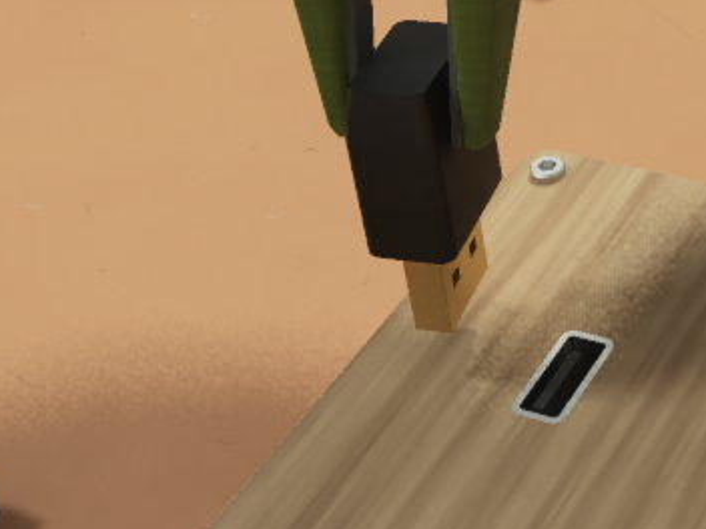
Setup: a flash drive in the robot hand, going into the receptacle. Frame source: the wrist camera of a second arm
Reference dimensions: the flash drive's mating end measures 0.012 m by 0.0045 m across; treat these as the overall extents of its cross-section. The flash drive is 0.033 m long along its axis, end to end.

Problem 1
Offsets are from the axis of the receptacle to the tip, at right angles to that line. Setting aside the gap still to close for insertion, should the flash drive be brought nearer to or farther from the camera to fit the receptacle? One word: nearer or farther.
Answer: nearer
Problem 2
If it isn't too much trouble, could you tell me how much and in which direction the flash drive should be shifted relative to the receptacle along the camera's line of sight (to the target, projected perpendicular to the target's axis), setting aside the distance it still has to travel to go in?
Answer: 9 mm toward the camera
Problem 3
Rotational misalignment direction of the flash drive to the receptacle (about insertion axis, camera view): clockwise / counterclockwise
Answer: counterclockwise
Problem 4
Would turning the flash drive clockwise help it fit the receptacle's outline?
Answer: Yes.
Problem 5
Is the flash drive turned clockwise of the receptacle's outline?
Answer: No.
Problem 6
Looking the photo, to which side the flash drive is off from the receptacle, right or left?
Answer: Left
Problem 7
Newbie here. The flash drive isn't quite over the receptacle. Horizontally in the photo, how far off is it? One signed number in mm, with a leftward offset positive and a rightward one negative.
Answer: +11 mm
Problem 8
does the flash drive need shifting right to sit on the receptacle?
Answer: yes
